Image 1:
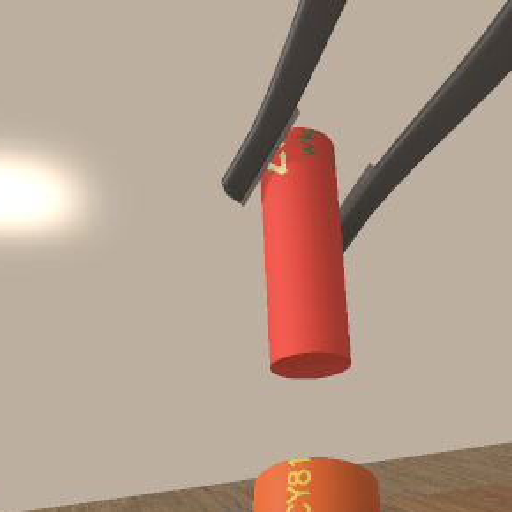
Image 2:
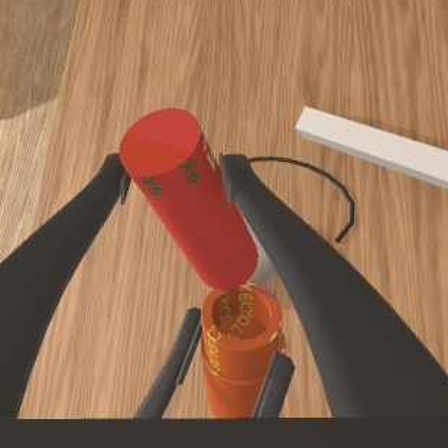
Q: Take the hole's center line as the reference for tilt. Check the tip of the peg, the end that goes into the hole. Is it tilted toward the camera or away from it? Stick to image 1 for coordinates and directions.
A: Away from it

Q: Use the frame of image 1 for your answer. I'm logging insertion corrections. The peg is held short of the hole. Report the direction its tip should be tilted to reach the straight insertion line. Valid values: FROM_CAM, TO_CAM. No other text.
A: TO_CAM

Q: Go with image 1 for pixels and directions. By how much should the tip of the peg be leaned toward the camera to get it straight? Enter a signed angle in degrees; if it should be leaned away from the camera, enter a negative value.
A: 18.5°

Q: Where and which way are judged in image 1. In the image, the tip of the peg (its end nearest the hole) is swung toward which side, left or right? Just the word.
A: right

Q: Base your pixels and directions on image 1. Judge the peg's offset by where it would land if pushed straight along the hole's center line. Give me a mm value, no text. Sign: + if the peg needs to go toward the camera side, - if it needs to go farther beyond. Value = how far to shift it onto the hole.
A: -5

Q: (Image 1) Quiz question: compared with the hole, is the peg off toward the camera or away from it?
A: Toward it

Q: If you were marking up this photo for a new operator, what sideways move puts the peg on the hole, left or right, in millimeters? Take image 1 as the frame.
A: Right, 2 mm
